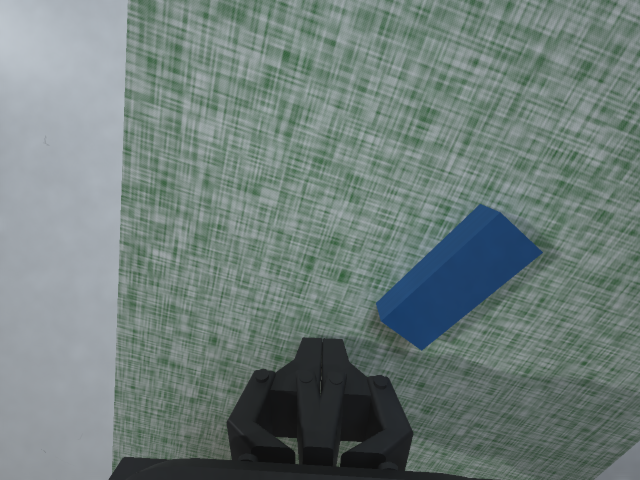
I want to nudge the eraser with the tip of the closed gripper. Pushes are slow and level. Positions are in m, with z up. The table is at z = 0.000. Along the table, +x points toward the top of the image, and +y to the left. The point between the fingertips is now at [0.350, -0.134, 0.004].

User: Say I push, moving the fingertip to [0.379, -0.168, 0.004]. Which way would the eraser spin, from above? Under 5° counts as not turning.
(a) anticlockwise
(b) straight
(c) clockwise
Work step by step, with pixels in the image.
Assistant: The push goes from [321, 359] to [407, 304].
In the image, it goes mostly right.
The center of mass is at [449, 280].
The push's line passes through the center of mass.
Pushing right, through the center of mass, slides it with almost no turn.
Answer: b
